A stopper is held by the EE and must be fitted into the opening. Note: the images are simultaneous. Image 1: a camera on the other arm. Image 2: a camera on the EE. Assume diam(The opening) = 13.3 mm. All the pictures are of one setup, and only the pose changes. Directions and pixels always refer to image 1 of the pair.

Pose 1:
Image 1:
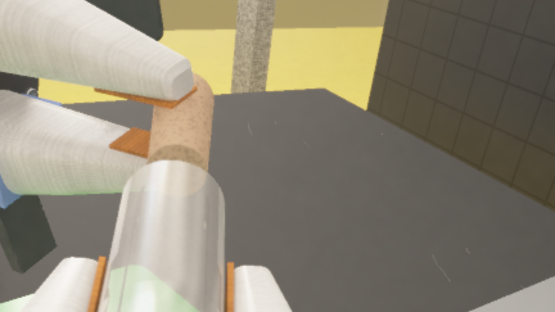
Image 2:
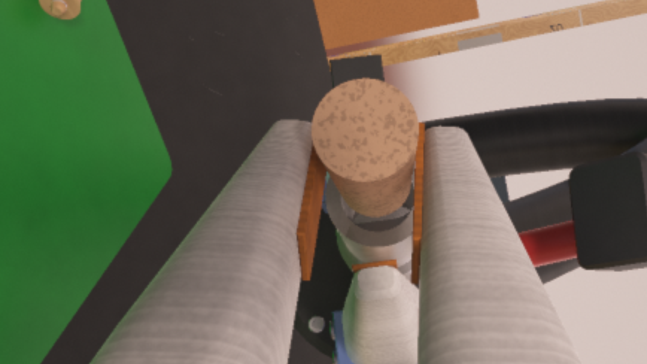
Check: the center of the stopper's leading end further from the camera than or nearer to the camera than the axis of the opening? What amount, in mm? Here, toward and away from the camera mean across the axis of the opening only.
0.0 mm
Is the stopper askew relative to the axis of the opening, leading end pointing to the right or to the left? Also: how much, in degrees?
0°

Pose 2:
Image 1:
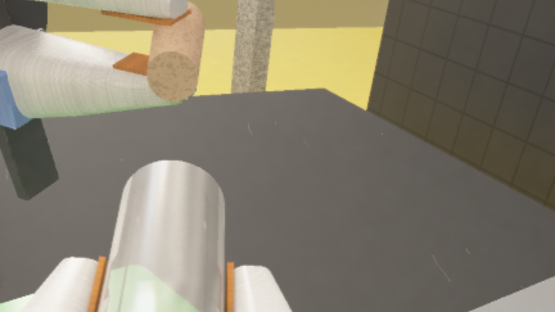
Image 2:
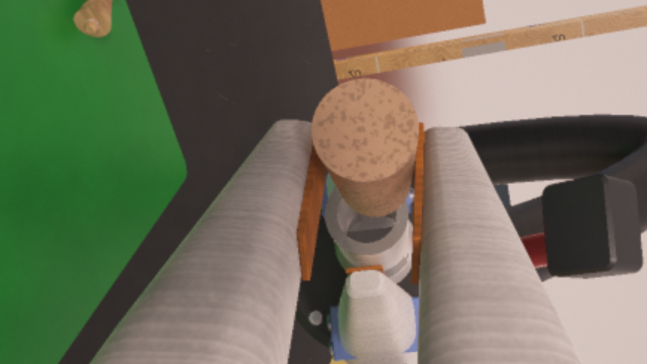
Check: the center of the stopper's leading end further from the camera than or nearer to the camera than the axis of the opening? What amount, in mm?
3.1 mm nearer
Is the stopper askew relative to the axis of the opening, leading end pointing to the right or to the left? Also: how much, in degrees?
0°

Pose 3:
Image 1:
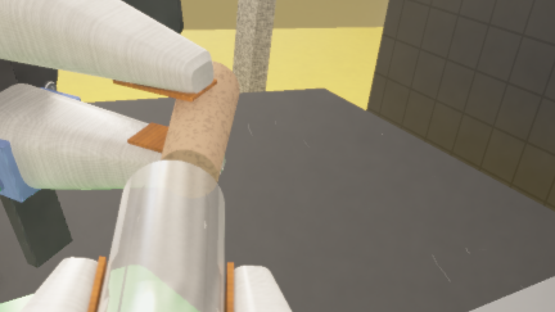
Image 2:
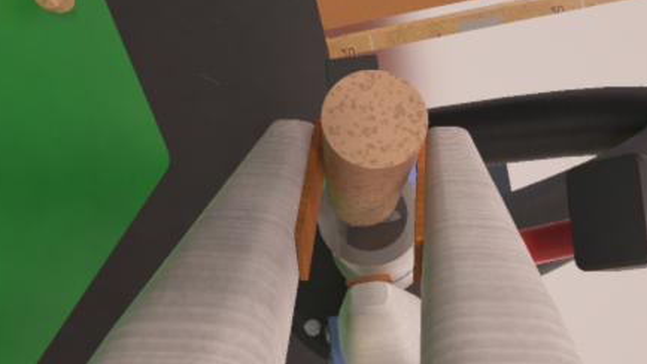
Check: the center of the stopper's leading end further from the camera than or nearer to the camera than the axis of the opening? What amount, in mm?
0.3 mm further
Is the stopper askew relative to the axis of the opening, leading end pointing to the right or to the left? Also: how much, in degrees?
6° left
